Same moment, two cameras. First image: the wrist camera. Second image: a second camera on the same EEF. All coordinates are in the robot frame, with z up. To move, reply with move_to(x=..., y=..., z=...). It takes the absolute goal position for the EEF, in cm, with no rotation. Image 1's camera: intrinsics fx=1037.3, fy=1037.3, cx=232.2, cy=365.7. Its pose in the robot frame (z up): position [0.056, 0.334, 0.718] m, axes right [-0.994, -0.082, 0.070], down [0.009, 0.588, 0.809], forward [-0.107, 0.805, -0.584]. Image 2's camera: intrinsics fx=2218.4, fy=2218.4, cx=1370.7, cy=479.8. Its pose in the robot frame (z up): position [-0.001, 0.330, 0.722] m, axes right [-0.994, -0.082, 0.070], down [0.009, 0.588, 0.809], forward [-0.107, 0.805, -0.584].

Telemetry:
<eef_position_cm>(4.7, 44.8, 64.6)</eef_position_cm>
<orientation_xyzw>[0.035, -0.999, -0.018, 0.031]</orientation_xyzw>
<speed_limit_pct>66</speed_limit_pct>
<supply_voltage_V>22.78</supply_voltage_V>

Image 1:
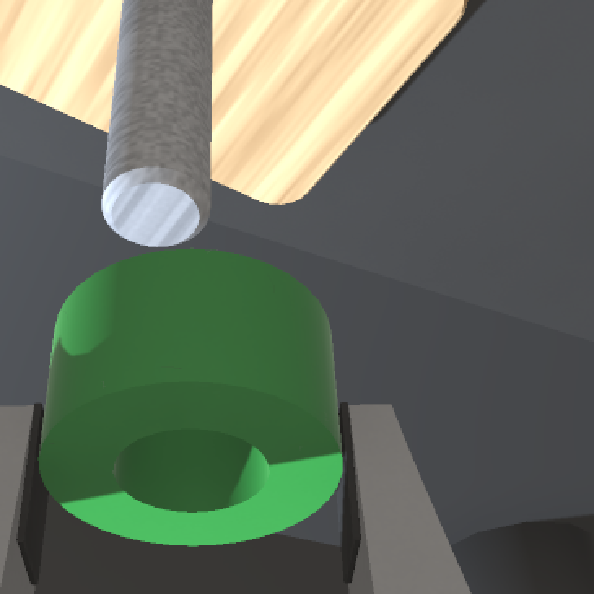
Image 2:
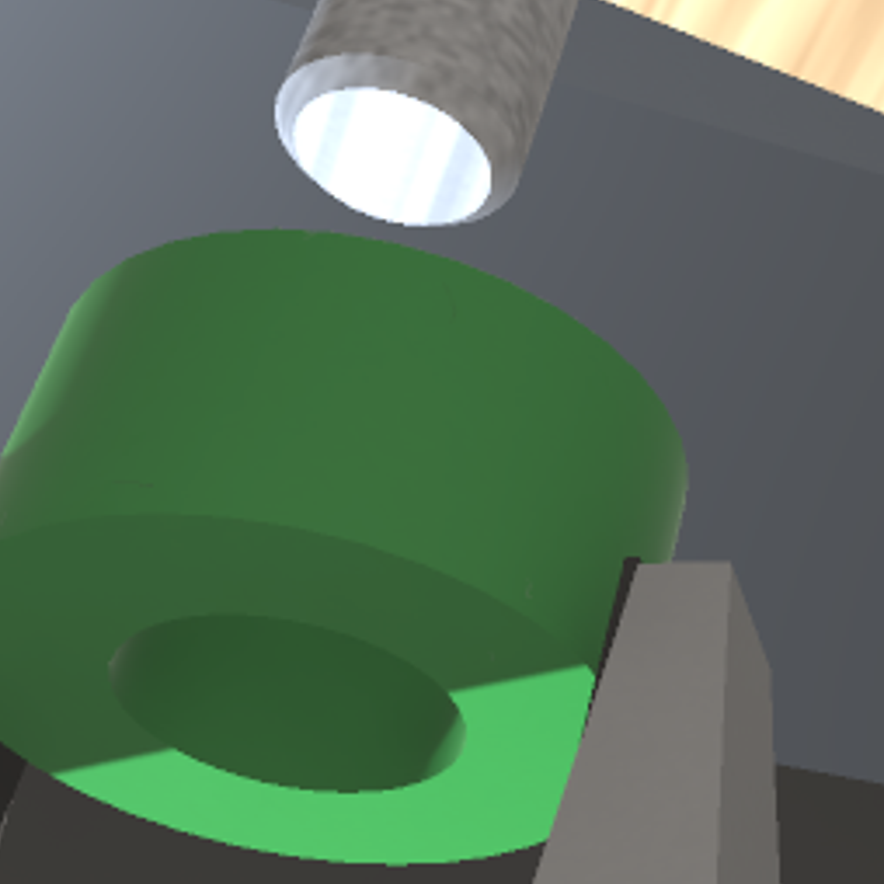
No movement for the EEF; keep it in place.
move_to(x=4.7, y=44.8, z=64.6)
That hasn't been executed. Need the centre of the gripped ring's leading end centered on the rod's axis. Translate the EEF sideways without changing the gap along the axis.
move_to(x=5.3, y=44.9, z=64.6)
